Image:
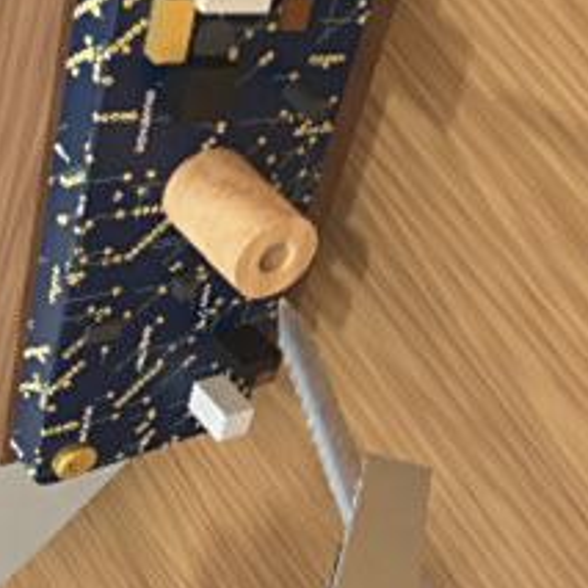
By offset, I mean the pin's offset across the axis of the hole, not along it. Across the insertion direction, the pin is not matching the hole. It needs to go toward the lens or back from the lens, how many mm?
Back from the lens, 3 mm.

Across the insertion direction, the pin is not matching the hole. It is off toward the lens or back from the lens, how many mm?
Toward the lens, 3 mm.

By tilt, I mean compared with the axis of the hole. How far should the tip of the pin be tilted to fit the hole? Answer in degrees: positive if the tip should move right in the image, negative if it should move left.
-18°

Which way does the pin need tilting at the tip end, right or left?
Left

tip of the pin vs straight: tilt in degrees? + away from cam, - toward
+11°

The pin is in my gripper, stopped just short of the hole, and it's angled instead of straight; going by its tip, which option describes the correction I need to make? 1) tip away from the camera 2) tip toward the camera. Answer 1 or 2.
2

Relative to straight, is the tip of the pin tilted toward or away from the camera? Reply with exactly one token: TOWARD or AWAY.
AWAY

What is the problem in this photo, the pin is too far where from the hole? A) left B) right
A

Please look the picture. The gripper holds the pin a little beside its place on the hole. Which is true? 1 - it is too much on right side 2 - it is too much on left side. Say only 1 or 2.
2
